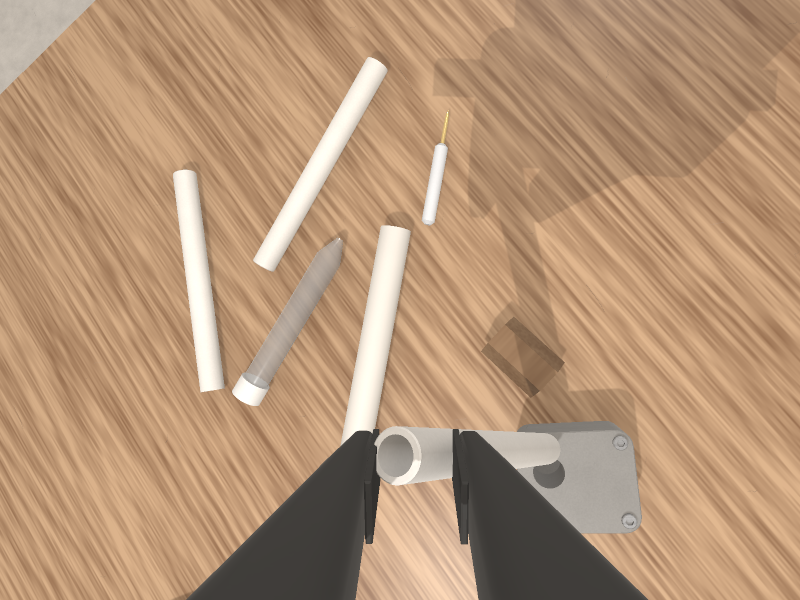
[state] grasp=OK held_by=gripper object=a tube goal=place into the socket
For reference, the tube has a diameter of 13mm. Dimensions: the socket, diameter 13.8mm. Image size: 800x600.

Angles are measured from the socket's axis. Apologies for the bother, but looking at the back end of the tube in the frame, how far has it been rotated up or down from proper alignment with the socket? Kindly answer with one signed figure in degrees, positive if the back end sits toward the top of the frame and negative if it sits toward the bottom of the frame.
+9°

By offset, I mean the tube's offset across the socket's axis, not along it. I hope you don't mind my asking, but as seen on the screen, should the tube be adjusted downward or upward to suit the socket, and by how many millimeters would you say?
Downward, 12.2 mm

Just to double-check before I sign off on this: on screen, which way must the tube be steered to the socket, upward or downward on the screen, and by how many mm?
Downward, 12.2 mm

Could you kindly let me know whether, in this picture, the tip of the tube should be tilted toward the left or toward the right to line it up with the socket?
The tip should be tilted toward the left.

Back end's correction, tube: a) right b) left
a

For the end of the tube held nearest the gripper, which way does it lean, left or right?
left

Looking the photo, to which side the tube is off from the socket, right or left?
Left

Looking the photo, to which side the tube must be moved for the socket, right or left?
Right
